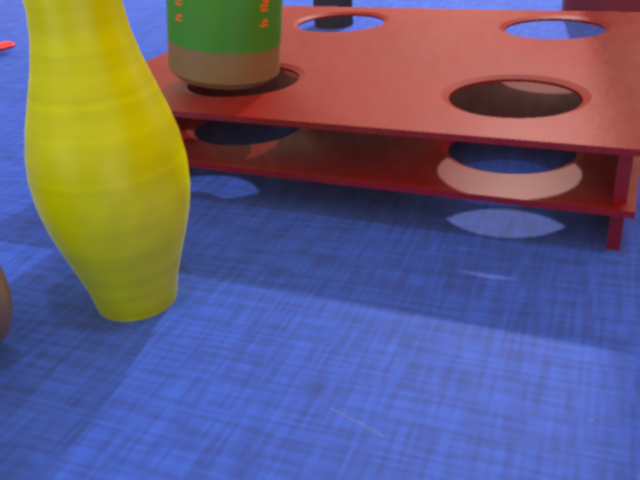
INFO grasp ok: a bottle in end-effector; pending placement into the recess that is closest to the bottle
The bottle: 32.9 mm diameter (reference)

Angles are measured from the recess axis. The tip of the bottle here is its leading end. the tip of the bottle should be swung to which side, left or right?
right

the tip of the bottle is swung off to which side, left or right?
left

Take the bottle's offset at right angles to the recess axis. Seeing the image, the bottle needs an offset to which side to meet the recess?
The right

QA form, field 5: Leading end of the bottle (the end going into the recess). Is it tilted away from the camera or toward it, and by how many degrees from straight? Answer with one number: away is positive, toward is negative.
3°

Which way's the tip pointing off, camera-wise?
Away from the camera.

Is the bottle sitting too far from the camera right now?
No

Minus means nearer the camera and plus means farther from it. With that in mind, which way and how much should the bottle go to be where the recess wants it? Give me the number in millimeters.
+3 mm

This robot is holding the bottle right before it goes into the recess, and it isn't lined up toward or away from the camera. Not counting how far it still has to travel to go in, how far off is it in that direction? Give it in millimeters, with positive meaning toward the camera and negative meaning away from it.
+3 mm
